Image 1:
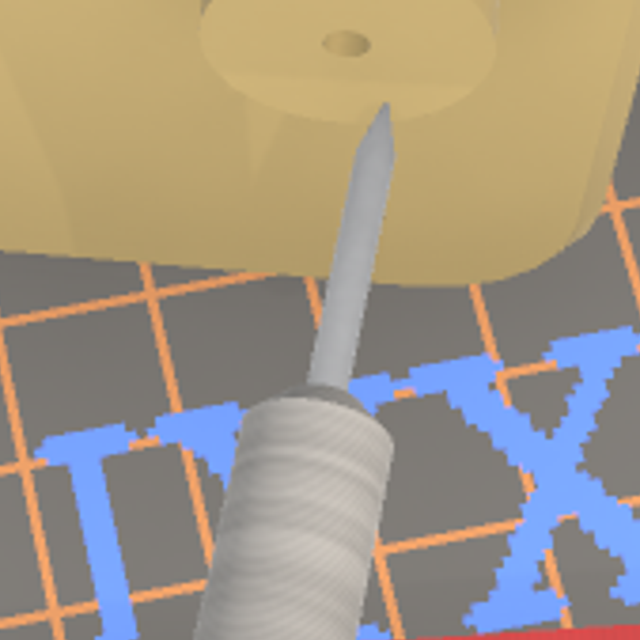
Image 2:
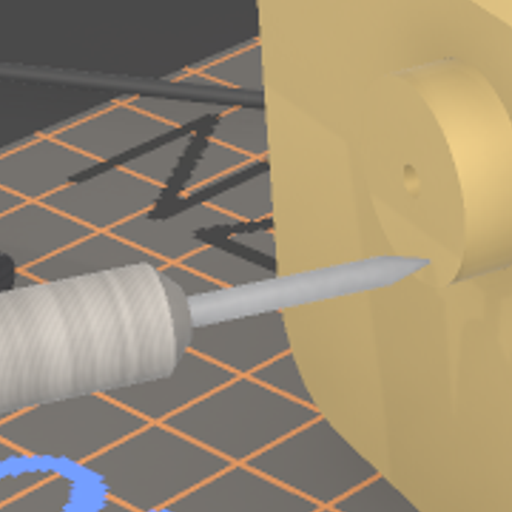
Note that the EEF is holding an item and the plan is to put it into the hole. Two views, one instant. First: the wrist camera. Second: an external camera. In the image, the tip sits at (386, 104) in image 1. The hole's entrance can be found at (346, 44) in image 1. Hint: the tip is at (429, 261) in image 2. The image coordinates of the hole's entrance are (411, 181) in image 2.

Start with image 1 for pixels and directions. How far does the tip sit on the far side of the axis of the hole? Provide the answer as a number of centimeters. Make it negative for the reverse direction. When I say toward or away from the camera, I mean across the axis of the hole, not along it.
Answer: 0.55
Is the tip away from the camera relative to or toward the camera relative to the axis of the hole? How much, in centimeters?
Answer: 0.55 cm away
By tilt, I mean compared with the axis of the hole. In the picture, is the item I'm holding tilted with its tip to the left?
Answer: No
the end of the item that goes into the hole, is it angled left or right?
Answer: right
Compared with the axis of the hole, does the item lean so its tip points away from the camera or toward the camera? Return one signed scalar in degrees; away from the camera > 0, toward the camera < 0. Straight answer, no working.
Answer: 1
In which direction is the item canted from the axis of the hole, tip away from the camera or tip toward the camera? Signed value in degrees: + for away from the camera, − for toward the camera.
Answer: 1
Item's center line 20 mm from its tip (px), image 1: (321, 415)
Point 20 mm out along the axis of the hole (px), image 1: (314, 372)
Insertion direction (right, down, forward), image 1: [0.12, -0.93, 0.35]
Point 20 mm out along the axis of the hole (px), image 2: (164, 250)
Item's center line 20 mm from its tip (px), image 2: (172, 316)
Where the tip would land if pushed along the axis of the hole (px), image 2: (431, 260)
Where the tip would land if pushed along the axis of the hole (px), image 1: (386, 101)
